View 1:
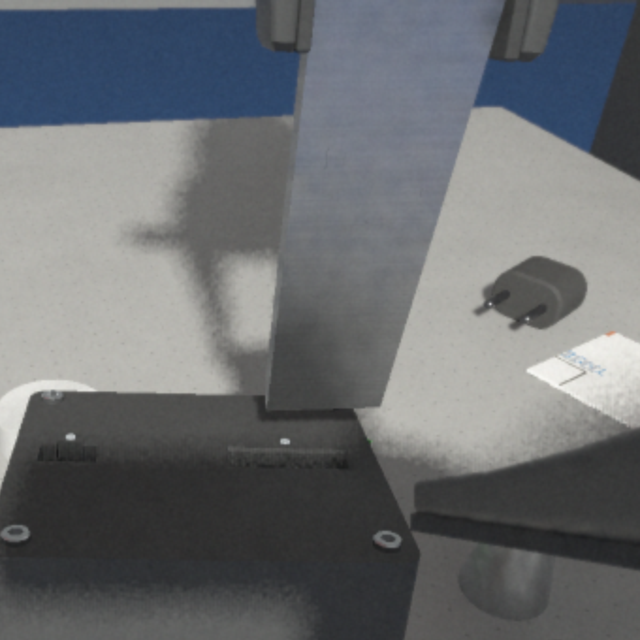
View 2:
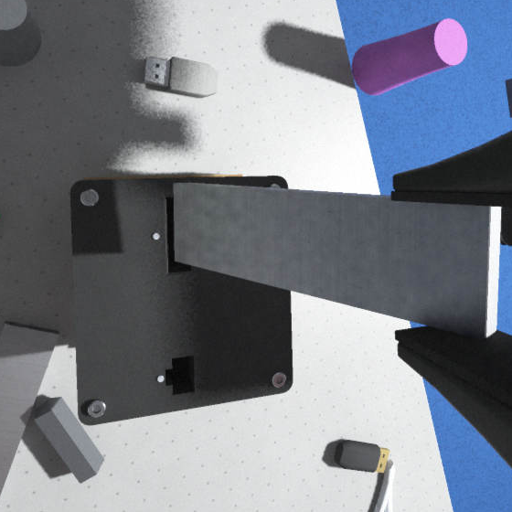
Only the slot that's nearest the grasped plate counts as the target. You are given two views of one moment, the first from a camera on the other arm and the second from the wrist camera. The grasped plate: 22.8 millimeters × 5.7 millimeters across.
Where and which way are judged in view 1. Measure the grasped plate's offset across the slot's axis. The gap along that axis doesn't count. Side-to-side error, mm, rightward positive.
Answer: 5 mm

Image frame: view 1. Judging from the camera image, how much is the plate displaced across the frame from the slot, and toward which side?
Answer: 5 mm toward the right

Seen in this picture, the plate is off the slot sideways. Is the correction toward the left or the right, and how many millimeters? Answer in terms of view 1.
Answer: Toward the left, 5 mm

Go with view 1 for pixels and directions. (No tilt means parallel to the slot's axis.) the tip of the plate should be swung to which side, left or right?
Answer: right

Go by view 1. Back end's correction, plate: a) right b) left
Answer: b

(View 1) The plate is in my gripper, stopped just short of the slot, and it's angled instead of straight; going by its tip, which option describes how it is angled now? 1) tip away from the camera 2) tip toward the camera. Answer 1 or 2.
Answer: 1

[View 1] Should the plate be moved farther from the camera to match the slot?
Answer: No
